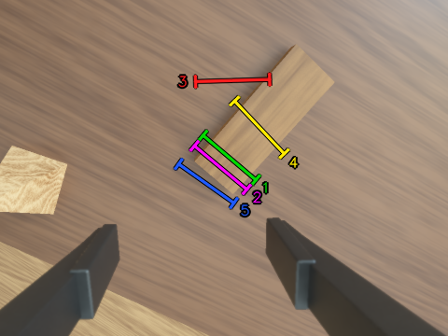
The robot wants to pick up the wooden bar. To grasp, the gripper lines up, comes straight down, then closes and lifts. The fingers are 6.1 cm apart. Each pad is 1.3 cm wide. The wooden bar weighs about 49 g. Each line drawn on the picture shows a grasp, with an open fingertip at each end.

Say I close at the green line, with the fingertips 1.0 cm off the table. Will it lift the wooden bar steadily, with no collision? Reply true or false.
true
